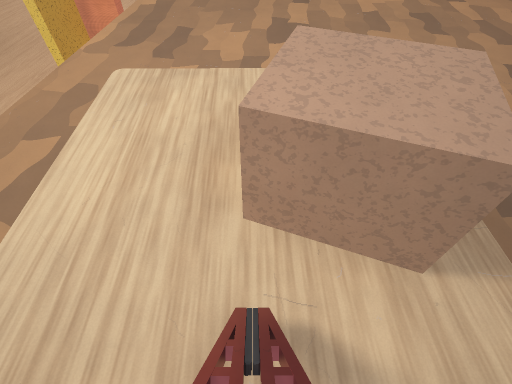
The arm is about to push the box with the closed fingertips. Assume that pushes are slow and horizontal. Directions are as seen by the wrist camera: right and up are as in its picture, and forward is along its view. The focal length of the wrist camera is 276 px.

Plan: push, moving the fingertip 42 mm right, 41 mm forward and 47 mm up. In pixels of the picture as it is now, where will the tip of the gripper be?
(331, 192)

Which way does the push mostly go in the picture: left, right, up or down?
up

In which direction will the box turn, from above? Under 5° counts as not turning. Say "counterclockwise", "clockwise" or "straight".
straight

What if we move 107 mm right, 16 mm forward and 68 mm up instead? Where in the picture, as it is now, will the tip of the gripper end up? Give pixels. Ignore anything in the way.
(491, 145)

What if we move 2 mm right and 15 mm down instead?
(256, 352)

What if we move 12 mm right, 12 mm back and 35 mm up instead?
(285, 225)

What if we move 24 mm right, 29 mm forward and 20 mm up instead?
(300, 246)
